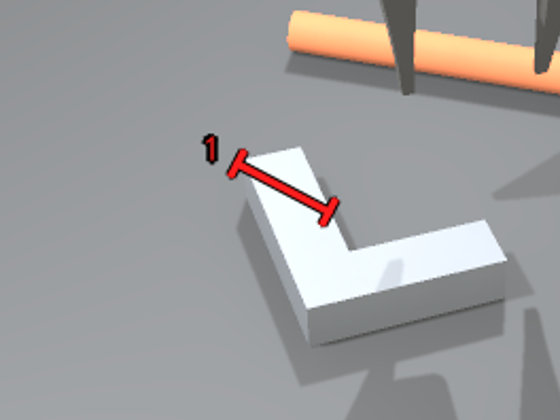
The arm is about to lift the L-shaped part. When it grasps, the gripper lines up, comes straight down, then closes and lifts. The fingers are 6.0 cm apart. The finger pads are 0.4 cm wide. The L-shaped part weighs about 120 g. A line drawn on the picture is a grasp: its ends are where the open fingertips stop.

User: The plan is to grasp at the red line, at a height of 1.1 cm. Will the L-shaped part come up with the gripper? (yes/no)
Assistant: no
